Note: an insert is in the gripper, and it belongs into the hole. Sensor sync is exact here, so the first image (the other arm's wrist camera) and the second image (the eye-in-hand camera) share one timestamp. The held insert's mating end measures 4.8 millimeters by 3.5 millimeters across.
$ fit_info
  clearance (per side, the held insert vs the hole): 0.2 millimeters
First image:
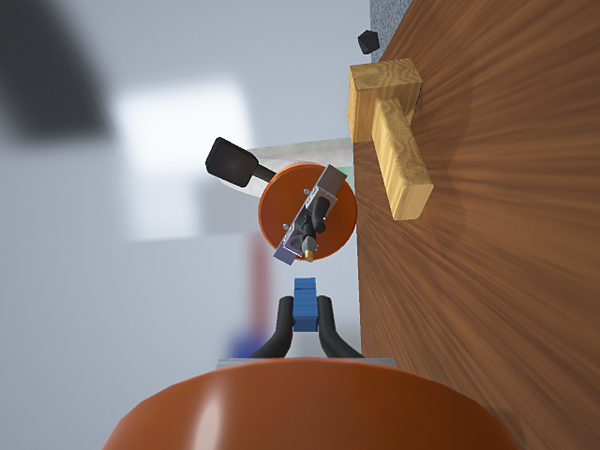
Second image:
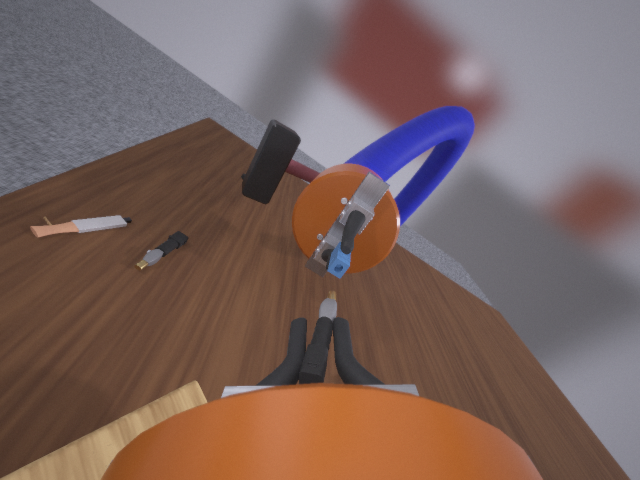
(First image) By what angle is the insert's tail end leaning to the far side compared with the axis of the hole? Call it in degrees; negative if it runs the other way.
-2

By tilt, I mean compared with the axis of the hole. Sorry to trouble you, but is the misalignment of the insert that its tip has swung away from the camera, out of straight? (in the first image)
Yes

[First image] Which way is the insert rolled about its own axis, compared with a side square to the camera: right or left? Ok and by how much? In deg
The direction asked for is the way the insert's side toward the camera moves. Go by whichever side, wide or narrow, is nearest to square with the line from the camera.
Can't tell exactly from this view: somewhere between 16° right and 44° right. A closer look or another angle would help.

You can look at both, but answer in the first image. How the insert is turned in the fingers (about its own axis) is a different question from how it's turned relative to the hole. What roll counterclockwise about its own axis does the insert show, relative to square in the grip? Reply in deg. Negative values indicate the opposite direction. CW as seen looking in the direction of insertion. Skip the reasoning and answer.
-3

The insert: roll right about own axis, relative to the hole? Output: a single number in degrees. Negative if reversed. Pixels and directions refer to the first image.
29

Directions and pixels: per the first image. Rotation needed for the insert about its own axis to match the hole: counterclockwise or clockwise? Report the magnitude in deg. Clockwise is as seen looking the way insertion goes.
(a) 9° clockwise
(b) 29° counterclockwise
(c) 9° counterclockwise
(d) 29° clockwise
d

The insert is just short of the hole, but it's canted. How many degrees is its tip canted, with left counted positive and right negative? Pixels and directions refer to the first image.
+2°

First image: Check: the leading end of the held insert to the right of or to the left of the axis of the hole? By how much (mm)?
Right, 2.5 mm

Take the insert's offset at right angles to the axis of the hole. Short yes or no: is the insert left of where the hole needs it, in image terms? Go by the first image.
No

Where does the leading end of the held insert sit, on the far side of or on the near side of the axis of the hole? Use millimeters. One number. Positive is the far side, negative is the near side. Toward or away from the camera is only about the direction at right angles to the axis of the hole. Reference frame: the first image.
0.1
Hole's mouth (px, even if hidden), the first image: [305, 284]
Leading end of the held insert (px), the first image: [309, 259]
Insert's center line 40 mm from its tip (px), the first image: [309, 225]
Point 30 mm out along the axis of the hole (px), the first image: [304, 251]
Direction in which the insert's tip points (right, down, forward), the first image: [-0.04, 0.46, -0.89]
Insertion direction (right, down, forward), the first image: [-0.01, 0.42, -0.91]
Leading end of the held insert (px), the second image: [332, 294]
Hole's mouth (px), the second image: [338, 268]
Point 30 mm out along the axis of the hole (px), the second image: [333, 301]
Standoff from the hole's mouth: 21.6 mm
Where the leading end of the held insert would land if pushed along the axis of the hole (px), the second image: [336, 272]
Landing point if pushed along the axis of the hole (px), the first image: [310, 285]

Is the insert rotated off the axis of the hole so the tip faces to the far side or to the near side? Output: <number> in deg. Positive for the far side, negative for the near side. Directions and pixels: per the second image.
-1
